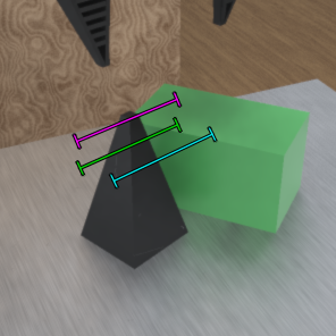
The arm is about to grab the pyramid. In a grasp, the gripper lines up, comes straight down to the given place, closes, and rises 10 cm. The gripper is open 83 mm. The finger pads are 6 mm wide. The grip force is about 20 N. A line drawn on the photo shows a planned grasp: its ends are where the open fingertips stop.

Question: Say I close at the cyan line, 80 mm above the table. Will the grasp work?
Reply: No
